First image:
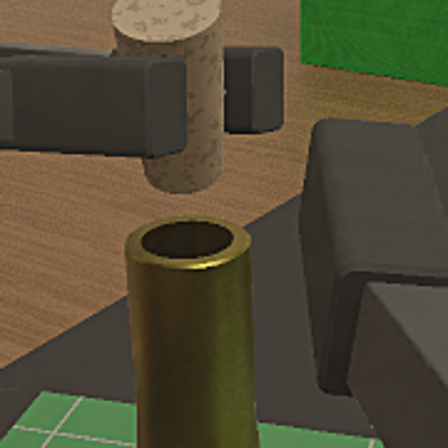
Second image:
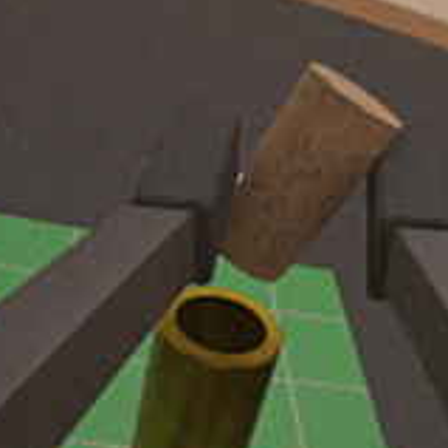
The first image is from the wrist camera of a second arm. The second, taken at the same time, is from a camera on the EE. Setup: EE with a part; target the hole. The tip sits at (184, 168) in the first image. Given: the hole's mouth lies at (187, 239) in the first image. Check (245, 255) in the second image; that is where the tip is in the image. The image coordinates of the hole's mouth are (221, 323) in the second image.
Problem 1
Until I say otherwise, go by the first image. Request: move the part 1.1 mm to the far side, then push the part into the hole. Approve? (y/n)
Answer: No. Tilt the part's top 3° right and 19° to the far side, pivoting on its tip. Then make that move, and guide it straight in.
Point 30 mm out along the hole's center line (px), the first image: (177, 61)
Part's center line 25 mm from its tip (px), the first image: (169, 36)
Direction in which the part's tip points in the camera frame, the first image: [0.09, 0.73, 0.67]
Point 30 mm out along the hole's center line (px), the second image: (268, 154)
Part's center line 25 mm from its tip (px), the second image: (338, 119)
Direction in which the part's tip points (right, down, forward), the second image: [-0.56, 0.79, 0.24]
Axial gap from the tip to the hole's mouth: 12.8 mm
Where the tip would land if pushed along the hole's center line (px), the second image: (227, 322)
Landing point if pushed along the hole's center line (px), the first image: (188, 242)

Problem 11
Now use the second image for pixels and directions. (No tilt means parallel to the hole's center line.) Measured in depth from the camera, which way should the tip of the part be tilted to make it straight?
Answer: Away from the camera

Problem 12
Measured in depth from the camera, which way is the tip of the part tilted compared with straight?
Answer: Toward the camera
